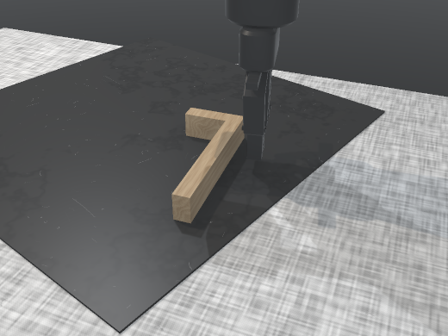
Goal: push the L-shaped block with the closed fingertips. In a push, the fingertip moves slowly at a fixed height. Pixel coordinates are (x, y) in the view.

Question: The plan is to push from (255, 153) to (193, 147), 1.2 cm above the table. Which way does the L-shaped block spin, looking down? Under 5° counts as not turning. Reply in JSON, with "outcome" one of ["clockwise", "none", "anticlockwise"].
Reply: {"outcome": "anticlockwise"}
